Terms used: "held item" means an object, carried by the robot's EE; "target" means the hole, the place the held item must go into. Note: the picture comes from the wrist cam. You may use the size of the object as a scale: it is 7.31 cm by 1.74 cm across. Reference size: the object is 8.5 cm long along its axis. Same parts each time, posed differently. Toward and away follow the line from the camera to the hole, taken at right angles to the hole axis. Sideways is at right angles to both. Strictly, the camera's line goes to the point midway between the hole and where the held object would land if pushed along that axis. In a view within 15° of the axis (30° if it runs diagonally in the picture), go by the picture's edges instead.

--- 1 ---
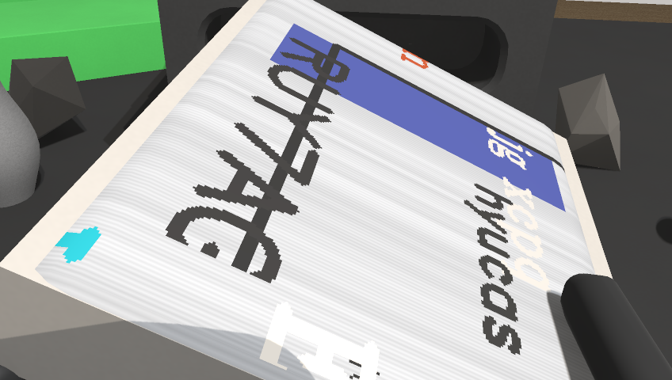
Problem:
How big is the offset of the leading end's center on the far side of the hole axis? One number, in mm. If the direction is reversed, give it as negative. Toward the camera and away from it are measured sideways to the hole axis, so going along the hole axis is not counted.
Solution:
2

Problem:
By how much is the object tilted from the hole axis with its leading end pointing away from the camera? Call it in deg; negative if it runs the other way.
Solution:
-3

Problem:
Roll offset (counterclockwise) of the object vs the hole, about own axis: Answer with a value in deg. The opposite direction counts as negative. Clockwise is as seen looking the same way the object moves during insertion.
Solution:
-24

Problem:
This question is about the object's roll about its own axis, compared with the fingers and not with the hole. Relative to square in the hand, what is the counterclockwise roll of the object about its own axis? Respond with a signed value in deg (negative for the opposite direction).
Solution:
-24

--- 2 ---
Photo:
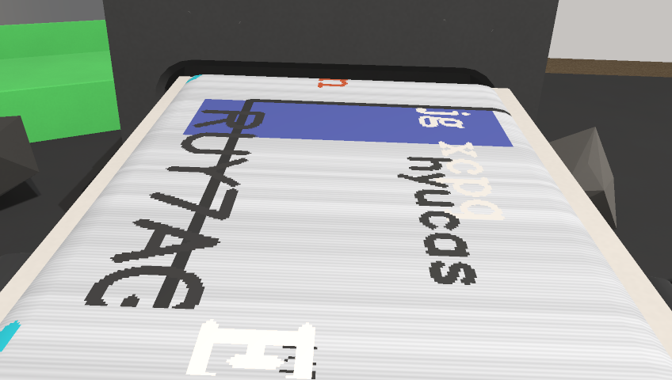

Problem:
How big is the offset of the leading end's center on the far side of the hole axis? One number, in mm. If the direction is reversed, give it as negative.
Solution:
0

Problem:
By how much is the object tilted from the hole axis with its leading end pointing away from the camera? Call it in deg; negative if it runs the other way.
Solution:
-4

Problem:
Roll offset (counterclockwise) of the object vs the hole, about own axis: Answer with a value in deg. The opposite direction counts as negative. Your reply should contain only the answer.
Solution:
0

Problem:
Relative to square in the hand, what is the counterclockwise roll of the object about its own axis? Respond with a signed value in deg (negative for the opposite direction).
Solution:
0

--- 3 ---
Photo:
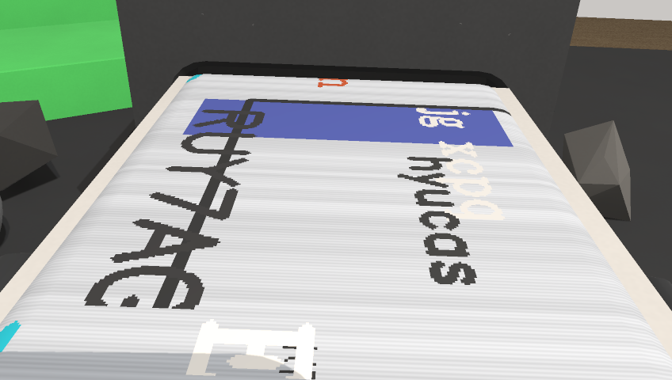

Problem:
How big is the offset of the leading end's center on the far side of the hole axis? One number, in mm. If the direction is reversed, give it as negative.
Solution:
0

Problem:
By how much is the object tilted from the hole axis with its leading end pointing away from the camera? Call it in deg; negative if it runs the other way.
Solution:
0

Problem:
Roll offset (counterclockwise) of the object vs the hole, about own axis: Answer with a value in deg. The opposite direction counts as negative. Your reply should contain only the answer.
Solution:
0

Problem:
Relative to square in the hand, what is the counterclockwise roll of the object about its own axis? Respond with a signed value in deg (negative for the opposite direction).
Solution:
0

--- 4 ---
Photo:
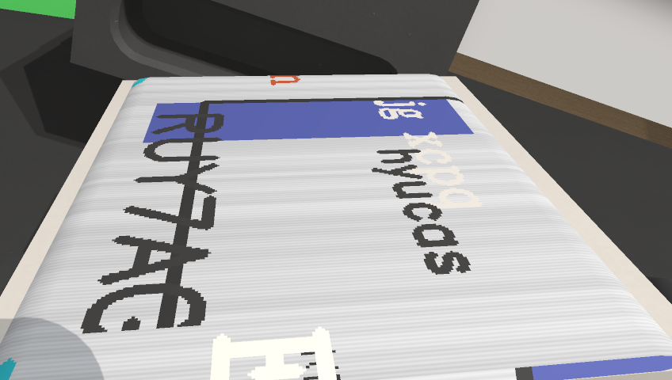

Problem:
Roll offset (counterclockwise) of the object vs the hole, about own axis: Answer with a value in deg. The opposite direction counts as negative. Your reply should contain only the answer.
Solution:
17

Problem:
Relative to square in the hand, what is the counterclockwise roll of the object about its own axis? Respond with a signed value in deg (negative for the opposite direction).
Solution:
0

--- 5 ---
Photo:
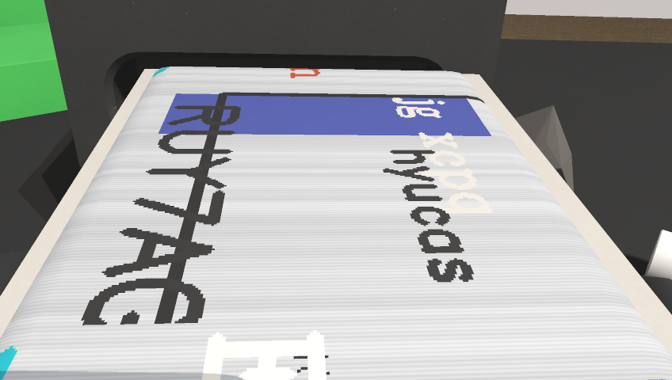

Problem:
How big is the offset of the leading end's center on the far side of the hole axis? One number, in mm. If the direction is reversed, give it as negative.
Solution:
-1

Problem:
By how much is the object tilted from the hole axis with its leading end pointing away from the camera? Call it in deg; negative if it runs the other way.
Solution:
-2

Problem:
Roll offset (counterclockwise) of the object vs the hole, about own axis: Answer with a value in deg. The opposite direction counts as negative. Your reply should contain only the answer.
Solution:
0

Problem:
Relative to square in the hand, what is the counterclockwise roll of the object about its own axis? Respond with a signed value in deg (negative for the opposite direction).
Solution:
-1
